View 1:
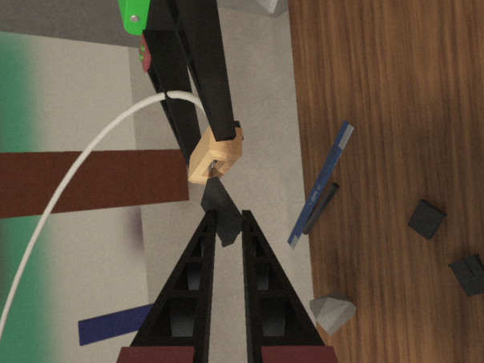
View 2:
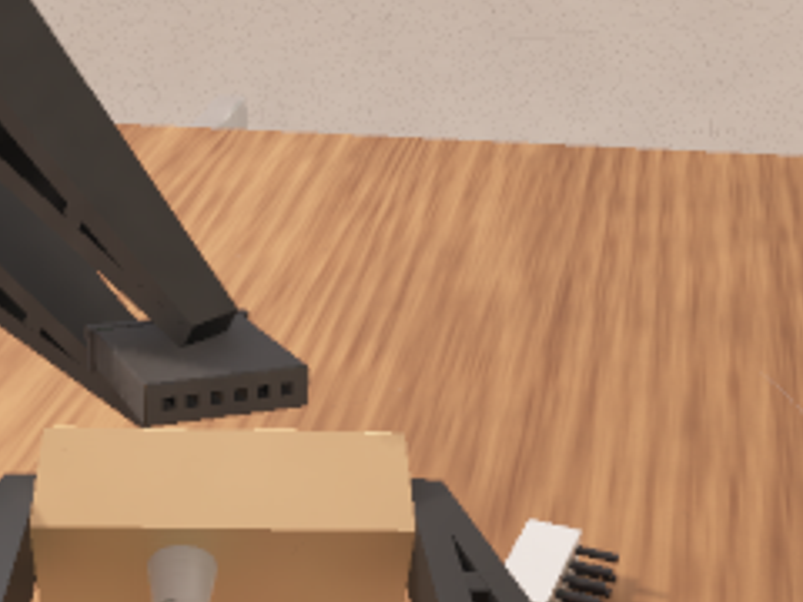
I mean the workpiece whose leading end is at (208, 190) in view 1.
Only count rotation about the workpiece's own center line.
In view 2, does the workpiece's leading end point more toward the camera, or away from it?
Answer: Toward
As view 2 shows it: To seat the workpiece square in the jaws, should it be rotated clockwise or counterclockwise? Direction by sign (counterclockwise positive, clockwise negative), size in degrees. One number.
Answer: -14
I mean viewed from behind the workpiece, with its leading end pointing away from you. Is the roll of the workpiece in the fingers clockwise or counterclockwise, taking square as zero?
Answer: Clockwise
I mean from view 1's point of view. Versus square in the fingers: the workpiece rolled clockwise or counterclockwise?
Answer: Clockwise
